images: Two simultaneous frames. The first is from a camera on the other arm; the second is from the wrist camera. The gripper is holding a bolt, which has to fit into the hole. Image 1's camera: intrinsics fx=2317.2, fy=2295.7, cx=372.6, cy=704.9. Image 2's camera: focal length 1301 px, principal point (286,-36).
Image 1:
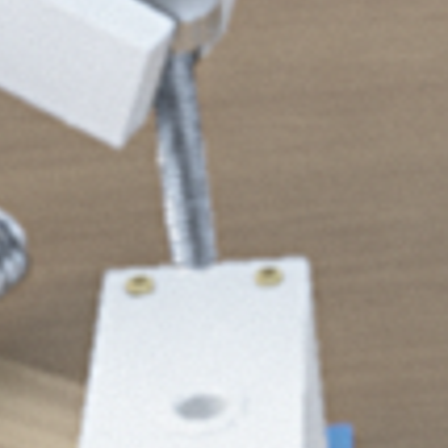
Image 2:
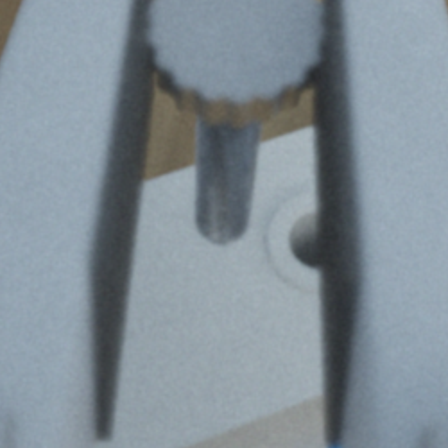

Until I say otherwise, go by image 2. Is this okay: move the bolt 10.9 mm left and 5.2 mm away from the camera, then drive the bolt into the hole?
Not yet. That move goes the wrong way. Move the bolt 10.9 mm right and 5.2 mm away from the camera. Then push it straight in.
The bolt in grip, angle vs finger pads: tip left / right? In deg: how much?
left, 1°
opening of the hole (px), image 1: (201,403)
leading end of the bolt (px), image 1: (194,263)
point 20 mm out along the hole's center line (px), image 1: (182,281)
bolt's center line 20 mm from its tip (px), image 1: (179,135)
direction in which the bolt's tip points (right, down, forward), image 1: [0.05, 0.72, 0.70]
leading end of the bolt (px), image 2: (222,220)
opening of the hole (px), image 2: (319,238)
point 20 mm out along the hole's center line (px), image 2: (333,169)
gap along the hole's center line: 15.3 mm
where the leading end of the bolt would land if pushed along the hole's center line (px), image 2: (220,269)
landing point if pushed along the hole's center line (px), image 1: (208,355)
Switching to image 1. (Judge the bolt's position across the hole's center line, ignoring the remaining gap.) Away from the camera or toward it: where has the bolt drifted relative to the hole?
Away from it
